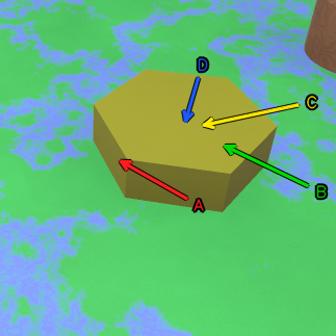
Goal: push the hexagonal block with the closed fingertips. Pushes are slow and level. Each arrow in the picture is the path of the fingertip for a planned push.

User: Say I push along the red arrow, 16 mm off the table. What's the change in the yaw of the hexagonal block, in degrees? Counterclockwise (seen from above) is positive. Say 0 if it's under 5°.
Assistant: -17
